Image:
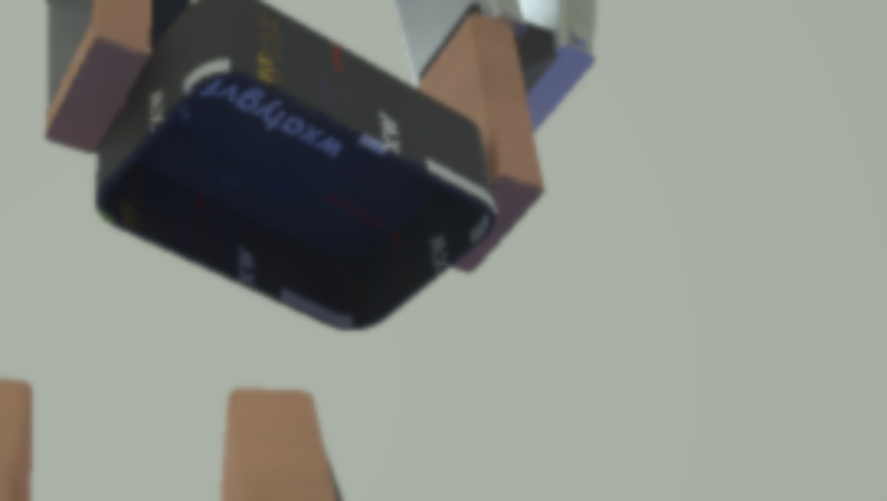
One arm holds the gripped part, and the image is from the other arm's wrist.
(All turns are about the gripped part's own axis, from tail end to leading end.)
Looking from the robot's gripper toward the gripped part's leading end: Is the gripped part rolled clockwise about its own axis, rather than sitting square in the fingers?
no

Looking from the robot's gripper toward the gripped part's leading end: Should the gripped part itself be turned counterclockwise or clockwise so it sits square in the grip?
clockwise

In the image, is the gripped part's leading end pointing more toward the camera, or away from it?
toward

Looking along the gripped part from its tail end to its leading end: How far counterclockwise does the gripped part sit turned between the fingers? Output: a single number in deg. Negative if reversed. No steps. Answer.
11
